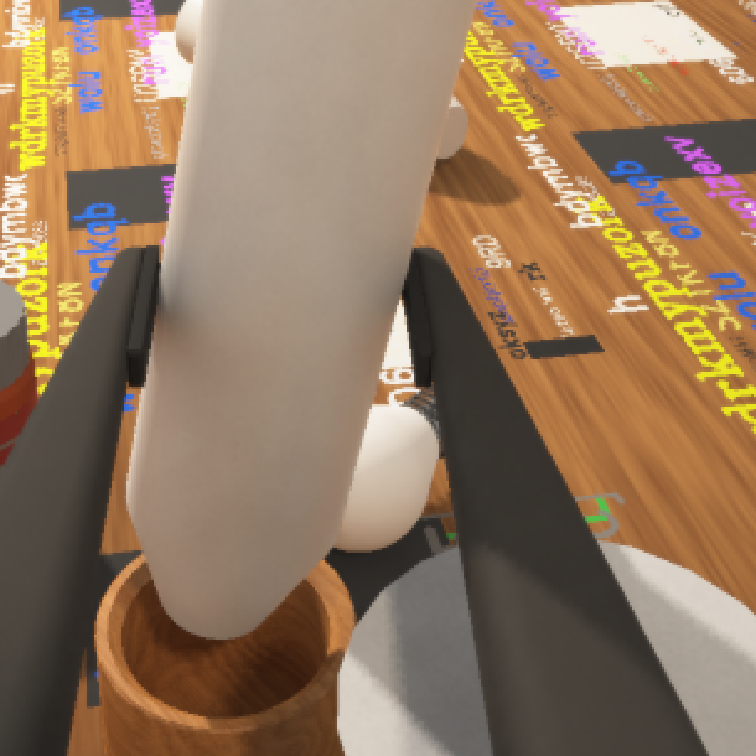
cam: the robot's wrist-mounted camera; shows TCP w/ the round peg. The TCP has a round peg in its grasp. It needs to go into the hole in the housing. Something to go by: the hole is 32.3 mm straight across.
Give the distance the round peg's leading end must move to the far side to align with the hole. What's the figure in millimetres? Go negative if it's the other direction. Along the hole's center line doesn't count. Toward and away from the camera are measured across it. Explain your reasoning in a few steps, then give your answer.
Leading end at (215, 593), hole at (226, 619)
Gap along the axis ≈ 5.4 mm
Pushed straight in, it lands at (215, 619)
Its miss has a component of 0.6 px to the far side
Scale that way ≈ 5.08 px/mm
Offset = 0.6 / 5.08 = 0.1 mm
So: -0.1
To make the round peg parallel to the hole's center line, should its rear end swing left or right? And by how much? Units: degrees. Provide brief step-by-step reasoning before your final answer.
Leading end at (215, 593)
50 mm back along its center line: (270, 327)
If it were straight, that would be at (206, 319)
The difference has a component of 63.0 px right
At about 7.42 px/mm, that's 63.0 / 7.42 = 8.5 mm
Its rear end leans asin(8.5 / 50) = 10° that way, so its leading end points left
So: left, 10 deg
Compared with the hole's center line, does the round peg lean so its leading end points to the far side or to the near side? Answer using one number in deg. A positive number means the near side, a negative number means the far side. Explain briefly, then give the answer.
If it were straight, the round peg would be seen about 44° from end-on
It's seen about 43° from end-on
Its rear end leans 44 - 43 = 1° to the near side, so its leading end points to the far side
So: -1
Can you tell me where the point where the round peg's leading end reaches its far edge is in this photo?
(214, 550)
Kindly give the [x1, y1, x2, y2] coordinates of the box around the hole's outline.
[121, 543, 330, 707]
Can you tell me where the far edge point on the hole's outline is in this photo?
(223, 543)
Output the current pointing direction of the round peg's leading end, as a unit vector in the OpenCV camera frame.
[-0.17, 0.88, 0.45]
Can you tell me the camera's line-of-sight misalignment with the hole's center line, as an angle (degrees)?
43 deg
